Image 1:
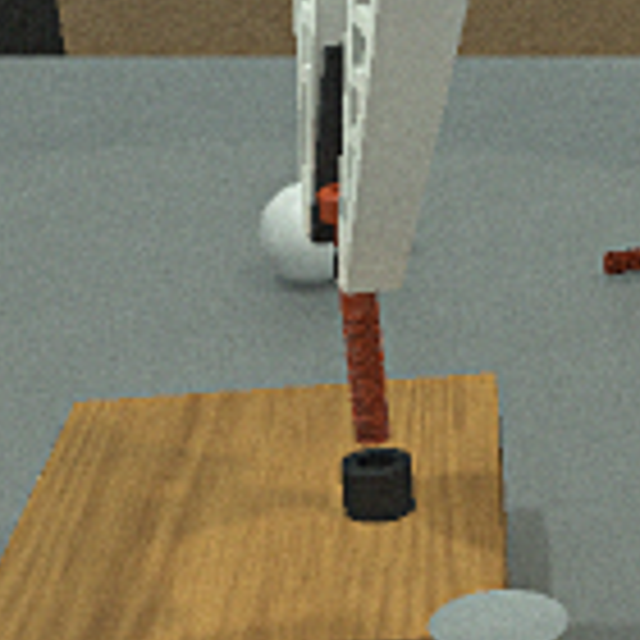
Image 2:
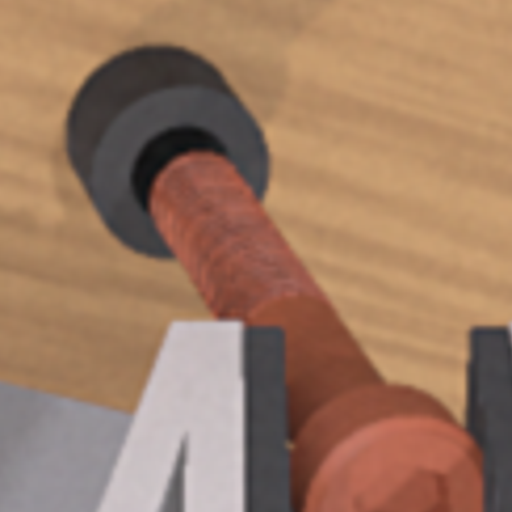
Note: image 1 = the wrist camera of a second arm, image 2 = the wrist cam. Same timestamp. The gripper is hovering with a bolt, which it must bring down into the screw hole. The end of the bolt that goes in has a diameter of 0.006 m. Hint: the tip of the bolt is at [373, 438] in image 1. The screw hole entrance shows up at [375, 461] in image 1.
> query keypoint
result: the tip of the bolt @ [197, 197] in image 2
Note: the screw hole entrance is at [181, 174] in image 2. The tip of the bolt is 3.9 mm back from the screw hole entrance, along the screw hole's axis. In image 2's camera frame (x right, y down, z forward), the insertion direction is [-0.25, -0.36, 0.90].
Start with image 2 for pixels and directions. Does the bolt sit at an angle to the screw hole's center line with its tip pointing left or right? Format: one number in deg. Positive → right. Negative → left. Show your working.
Tip at [197, 197]
30 mm back along its center line: [336, 410]
If it were straight, that would be at [336, 410]
The difference has a component of 0.5 px left
At about 19.01 px/mm, that's 0.5 / 19.01 = 0.0 mm
Its back end leans asin(0.0 / 30) = 0° that way
=> 0
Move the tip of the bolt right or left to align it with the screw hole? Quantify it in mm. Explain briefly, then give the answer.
Tip at [197, 197], screw hole at [181, 174]
Gap along the axis ≈ 3.9 mm
Pushed straight in, it lands at [182, 175]
Its miss has a component of 0.7 px right
Scale that way ≈ 15.73 px/mm
Offset = 0.7 / 15.73 = 0.0 mm
=> 0.0 mm
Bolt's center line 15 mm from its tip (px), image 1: [364, 350]
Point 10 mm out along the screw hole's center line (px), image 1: [369, 403]
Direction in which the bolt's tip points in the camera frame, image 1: [0.08, 0.91, 0.40]
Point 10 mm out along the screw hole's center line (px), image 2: [221, 234]
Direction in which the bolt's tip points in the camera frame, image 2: [-0.25, -0.36, 0.90]
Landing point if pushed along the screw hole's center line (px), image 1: [375, 461]
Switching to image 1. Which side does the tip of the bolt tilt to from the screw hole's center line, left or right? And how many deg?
0 degrees
